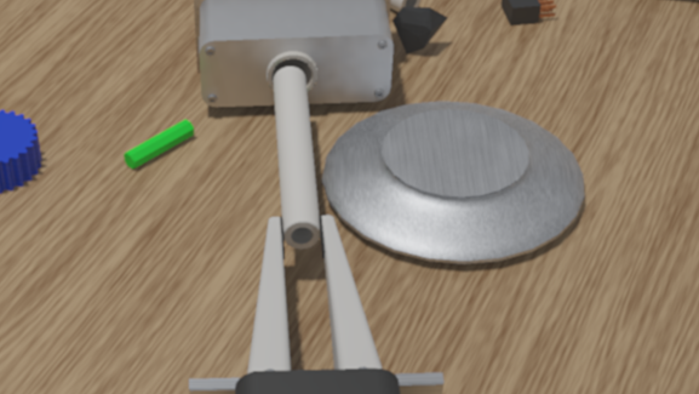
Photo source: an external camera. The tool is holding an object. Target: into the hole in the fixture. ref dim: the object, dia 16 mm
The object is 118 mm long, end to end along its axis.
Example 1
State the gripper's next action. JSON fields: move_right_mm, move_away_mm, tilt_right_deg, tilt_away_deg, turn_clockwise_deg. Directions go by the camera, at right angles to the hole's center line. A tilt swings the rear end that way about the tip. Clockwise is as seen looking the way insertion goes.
{"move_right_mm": 1.5, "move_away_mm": 0.2, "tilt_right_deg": 0, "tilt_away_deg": 0, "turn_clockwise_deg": 0}
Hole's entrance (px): (292, 76)
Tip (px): (289, 80)
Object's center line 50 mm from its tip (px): (294, 140)
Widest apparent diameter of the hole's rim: 39 px
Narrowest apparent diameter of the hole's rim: 33 px
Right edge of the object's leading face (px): (305, 78)
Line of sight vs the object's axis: 33.8°
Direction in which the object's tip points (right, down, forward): [0.01, -0.70, 0.71]
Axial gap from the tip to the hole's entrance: 3.8 mm
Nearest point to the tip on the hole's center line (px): (292, 80)
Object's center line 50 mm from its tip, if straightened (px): (294, 140)
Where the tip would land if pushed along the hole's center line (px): (289, 76)
